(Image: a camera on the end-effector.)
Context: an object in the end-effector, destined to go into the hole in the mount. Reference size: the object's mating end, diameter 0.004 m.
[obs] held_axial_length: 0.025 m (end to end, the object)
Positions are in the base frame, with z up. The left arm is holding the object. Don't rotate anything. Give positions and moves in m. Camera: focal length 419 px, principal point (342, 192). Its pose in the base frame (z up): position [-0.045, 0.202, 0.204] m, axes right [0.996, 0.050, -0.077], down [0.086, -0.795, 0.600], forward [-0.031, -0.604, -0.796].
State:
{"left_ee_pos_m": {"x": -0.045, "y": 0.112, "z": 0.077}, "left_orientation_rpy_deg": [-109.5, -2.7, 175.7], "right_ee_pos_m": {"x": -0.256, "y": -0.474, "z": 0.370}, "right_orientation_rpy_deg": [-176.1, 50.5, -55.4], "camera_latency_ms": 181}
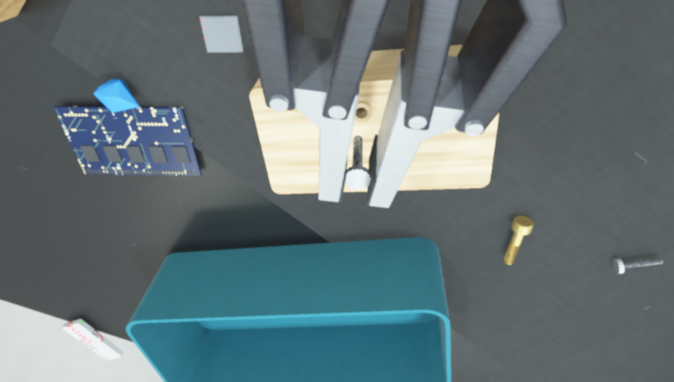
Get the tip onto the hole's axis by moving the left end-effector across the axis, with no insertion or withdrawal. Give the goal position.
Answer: {"x": -0.045, "y": 0.115, "z": 0.077}
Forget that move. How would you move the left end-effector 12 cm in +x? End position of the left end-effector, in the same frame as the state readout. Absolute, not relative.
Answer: {"x": 0.075, "y": 0.112, "z": 0.077}
